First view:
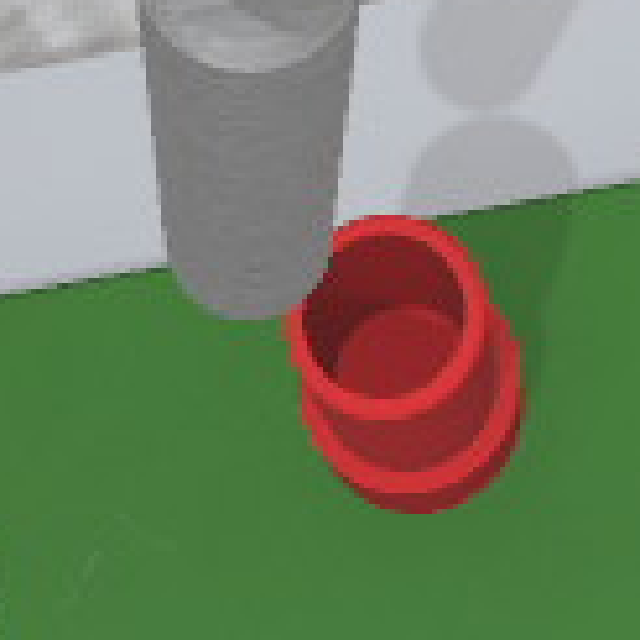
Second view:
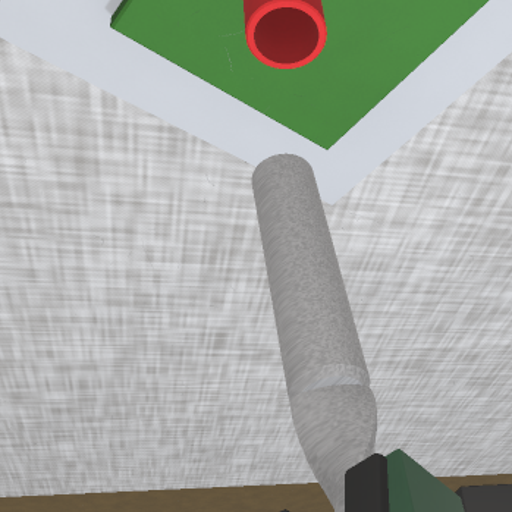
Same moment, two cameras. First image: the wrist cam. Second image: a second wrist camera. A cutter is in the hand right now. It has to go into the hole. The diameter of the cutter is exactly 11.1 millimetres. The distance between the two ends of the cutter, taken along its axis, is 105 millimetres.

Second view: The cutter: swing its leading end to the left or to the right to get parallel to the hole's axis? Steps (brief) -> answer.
Leading end at (282, 175)
50 mm back along its center line: (335, 414)
If it were straight, that would be at (308, 439)
The difference has a component of 29.6 px to the right
At about 7.56 px/mm, that's 29.6 / 7.56 = 3.9 mm
Its back end leans asin(3.9 / 50) = 4° that way, so its leading end points to the left
Answer: right
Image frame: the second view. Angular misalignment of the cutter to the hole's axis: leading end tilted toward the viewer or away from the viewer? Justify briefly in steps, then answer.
Leading end at (282, 175)
50 mm back along its center line: (335, 414)
If it were straight, that would be at (308, 439)
The difference has a component of 18.3 px toward the viewer
At about 3.06 px/mm, that's 18.3 / 3.06 = 6.0 mm
Its back end leans asin(6.0 / 50) = 7° that way, so its leading end points away from the viewer
Answer: away
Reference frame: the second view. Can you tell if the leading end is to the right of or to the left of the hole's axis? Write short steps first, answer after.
Leading end at (282, 175), hole at (286, 36)
Gap along the axis ≈ 33.0 mm
Pushed straight in, it lands at (270, 61)
Its miss has a component of 18.4 px to the left
Scale that way ≈ 4.9 px/mm
Offset = 18.4 / 4.9 = 3.8 mm
Answer: left
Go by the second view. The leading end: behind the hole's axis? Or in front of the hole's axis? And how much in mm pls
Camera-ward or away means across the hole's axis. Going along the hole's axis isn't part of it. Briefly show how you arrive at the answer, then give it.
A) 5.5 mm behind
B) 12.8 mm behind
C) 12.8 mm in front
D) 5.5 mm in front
The second view: leading end at (282, 175), hole at (286, 36)
The first view: leading end at (248, 241), hole at (383, 316)
Let g be the gap along the axis, d the offset away from the second view's camera, and s the offset to the right in the second view
s ≈ -3.8 mm
In the second view it looks 23.3 mm out along the axis: 0.57 g + 0.82 d + 0.02 s = 23.3
In the first view it looks -6.7 mm across the axis (right is positive): -0.86 d + 0.51 s = -6.7
Solving: g = 33.0 mm, d = 5.5 mm
Answer: A
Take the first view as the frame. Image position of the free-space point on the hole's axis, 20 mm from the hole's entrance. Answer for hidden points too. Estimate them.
(361, 255)
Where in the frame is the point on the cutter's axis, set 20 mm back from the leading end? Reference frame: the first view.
(248, 140)
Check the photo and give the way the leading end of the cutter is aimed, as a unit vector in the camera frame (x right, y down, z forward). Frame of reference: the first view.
[0.00, 0.03, 1.00]
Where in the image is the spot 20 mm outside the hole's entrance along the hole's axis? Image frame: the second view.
(294, 101)
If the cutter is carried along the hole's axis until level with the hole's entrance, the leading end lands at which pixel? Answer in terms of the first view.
(303, 343)
